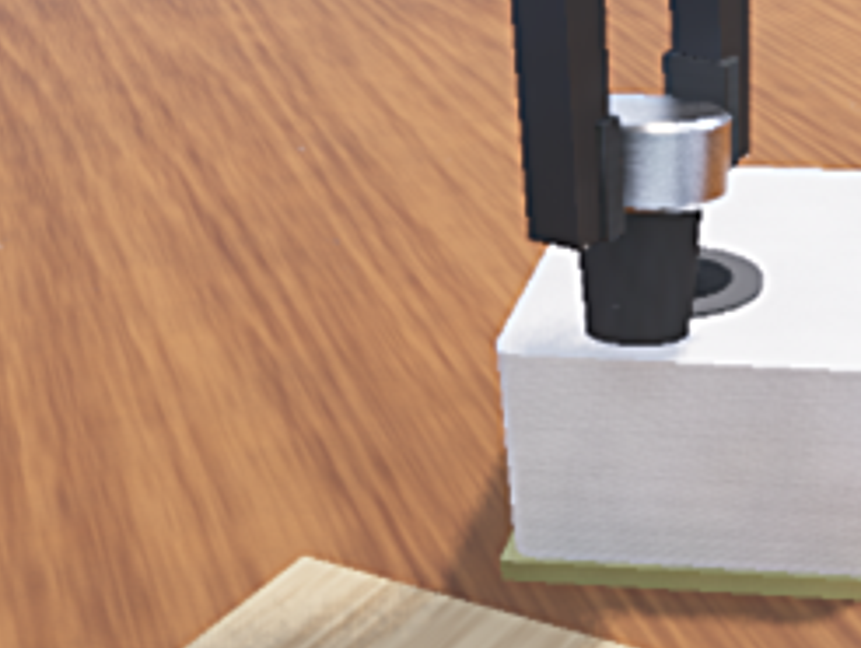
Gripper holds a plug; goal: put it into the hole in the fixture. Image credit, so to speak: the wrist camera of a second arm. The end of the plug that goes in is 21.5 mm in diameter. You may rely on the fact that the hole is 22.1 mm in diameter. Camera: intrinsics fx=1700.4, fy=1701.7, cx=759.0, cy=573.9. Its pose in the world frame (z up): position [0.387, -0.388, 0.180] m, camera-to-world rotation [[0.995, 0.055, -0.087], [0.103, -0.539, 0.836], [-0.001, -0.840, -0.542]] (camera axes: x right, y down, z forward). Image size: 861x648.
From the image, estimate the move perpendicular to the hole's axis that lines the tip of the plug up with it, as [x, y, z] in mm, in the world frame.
[0.6, 41.8, 0.0]
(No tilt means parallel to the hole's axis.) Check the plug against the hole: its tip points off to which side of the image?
Left
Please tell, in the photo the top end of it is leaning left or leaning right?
right
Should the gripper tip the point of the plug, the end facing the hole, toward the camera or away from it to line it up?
Away from it
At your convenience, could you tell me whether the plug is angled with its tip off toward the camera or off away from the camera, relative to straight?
Toward
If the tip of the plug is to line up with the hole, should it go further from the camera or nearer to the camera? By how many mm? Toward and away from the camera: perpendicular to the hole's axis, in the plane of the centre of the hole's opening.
Further, 41.1 mm
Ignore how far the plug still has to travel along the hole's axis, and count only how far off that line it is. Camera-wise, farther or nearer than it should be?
Nearer
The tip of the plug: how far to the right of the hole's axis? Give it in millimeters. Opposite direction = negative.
-7.5
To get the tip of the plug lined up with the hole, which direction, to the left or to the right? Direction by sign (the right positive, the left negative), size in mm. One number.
7.5
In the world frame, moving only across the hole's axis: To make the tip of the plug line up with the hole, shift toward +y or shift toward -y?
+y
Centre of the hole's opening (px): [676, 277]
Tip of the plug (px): [637, 331]
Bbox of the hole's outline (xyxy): [620, 255, 733, 300]
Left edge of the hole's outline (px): [620, 279]
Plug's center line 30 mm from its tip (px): [638, 155]
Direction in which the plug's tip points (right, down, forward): [-0.04, 0.91, 0.41]
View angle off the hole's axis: 67 deg
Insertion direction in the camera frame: [0.00, 0.84, 0.54]
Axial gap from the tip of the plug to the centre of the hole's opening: 7.6 mm
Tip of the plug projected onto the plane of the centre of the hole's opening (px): [639, 371]
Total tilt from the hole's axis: 9 deg
